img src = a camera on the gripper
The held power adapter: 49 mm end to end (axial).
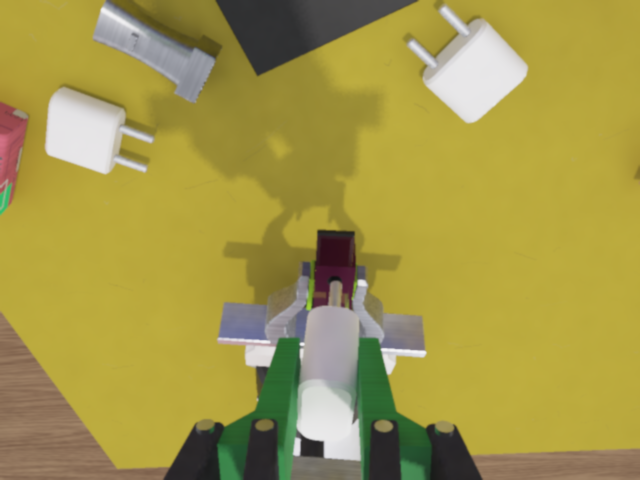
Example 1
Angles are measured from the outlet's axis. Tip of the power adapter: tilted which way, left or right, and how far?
3° to the right

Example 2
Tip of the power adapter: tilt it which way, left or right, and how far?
3° to the left

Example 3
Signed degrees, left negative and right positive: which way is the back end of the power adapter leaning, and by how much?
-3°

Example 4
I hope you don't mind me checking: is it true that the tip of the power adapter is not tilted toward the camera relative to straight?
No

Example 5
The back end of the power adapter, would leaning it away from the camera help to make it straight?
No

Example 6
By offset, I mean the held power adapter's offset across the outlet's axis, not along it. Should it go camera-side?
No.

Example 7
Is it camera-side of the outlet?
Yes.

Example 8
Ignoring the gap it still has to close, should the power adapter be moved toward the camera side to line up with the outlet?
No

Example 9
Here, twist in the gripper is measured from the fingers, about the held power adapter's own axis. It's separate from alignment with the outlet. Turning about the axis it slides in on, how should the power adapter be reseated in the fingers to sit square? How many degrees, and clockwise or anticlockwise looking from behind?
4 degrees anticlockwise
